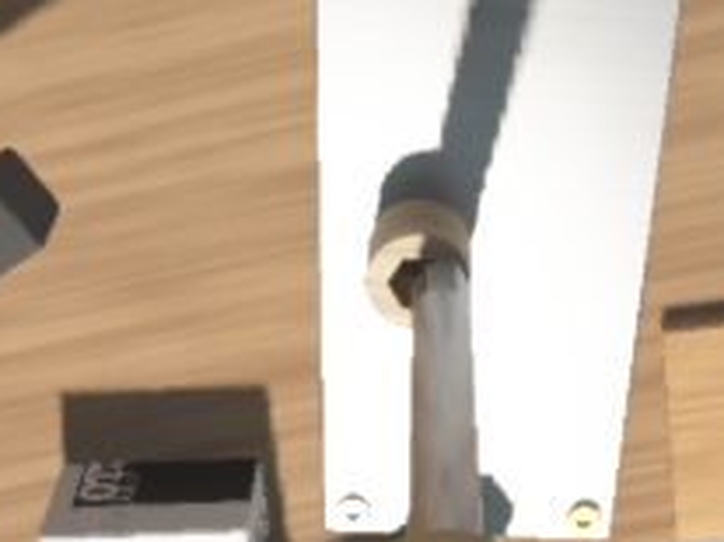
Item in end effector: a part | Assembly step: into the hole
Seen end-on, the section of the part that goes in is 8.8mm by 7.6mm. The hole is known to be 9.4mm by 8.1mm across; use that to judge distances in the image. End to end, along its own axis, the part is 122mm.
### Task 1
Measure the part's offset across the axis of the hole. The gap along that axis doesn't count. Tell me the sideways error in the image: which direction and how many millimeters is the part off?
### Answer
Right, 3.5 mm
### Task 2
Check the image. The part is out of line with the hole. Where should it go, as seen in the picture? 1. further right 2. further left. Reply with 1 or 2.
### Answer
2
